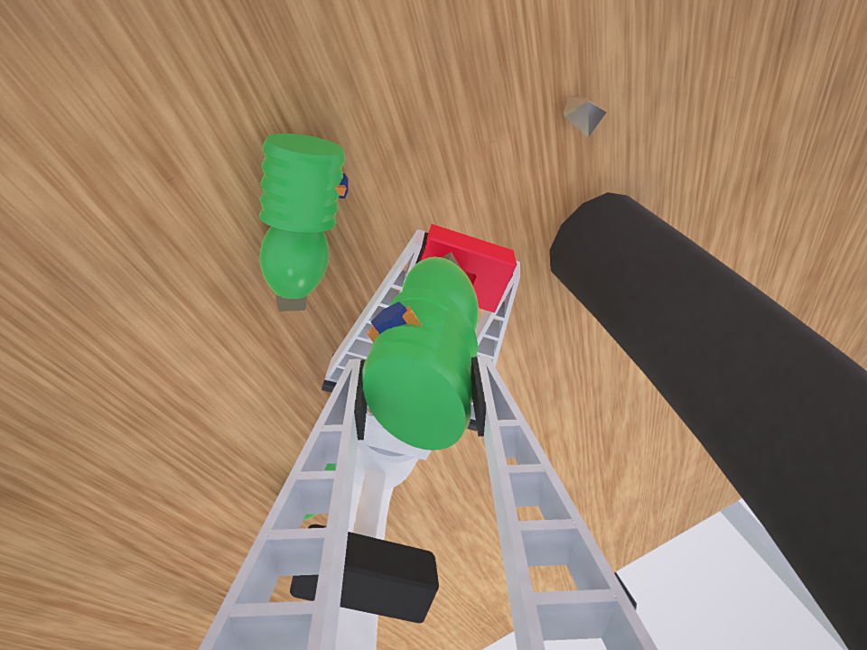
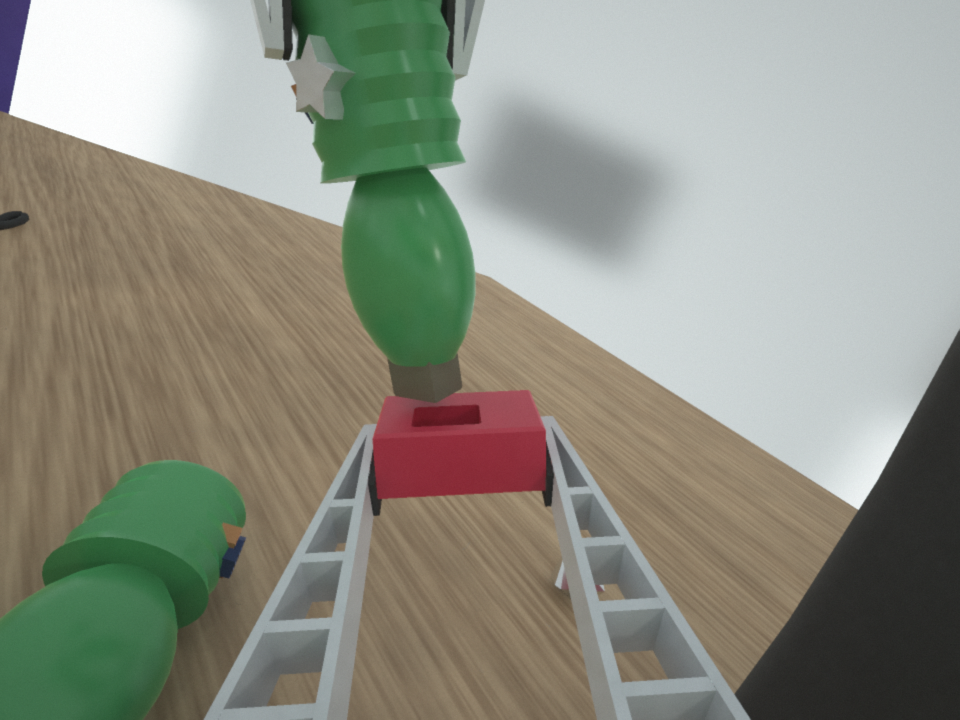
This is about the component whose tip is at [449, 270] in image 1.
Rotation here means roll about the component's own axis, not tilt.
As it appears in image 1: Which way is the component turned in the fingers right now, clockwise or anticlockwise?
Anticlockwise

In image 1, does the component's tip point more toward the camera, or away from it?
Away
